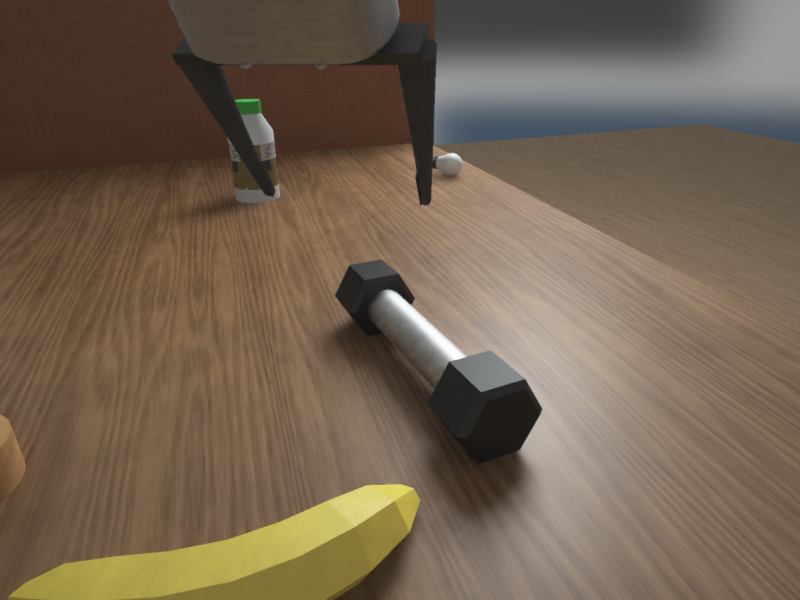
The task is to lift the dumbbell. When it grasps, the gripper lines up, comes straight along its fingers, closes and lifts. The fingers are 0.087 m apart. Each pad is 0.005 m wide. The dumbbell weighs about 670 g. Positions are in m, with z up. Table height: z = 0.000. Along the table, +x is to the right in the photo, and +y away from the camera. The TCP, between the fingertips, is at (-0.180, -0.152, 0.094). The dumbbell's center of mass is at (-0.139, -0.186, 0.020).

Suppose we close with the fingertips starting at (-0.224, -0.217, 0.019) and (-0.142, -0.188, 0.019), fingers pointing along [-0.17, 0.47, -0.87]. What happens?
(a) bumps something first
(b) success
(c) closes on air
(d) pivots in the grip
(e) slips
a
